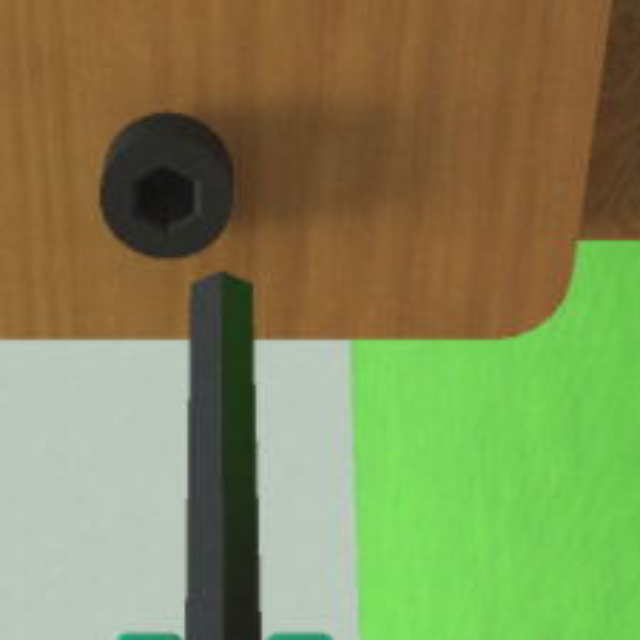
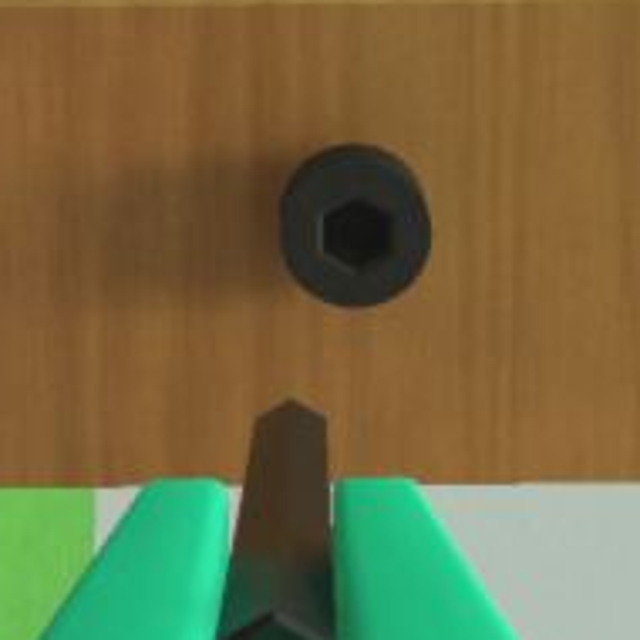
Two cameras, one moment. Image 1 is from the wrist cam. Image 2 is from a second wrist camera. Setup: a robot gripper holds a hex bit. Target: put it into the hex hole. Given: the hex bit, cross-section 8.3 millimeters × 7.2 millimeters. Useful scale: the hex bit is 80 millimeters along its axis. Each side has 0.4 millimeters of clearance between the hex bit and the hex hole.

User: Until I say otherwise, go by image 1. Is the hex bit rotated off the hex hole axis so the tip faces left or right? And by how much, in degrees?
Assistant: 1 degree left
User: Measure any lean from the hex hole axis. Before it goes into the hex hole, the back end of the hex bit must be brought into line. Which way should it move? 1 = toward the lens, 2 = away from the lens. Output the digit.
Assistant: 1
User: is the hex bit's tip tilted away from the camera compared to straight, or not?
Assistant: no
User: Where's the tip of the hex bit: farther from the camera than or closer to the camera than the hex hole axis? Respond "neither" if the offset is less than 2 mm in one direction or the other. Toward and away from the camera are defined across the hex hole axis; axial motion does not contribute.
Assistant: Closer
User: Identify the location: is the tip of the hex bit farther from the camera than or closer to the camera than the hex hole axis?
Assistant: Closer
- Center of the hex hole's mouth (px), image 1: (166, 199)
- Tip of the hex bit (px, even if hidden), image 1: (221, 294)
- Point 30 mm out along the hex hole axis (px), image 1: (158, 300)
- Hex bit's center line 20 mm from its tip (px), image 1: (222, 418)
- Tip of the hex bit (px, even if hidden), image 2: (291, 438)
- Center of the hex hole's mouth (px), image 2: (355, 235)
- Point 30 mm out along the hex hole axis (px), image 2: (364, 320)
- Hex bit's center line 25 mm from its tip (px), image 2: (287, 489)
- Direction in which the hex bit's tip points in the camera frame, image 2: [0.02, 0.04, 1.00]
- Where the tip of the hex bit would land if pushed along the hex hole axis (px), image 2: (292, 295)
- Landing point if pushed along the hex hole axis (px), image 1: (222, 147)
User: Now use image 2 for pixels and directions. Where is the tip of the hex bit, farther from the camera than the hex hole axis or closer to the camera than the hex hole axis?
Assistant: Farther
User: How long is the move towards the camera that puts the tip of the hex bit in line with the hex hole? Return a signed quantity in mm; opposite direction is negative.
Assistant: +7
